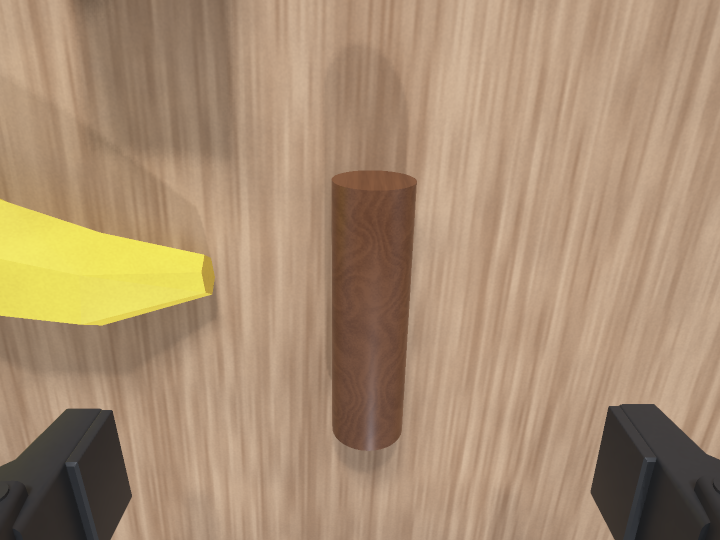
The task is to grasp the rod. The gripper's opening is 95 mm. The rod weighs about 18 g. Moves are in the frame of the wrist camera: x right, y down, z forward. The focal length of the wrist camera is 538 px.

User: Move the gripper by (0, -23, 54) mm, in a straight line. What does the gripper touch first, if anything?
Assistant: The banana

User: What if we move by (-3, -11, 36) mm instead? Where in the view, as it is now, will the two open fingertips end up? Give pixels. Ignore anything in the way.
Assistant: (172, 368) and (528, 365)

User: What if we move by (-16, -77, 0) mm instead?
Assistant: (45, 67) and (519, 63)

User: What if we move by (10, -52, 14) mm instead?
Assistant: (195, 200) and (614, 197)

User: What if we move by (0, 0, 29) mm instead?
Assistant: (174, 414) and (547, 411)

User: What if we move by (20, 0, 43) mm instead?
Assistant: (264, 400) and (602, 398)

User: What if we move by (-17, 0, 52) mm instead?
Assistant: (143, 394) and (462, 391)

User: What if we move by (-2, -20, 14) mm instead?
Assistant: (143, 345) and (562, 341)
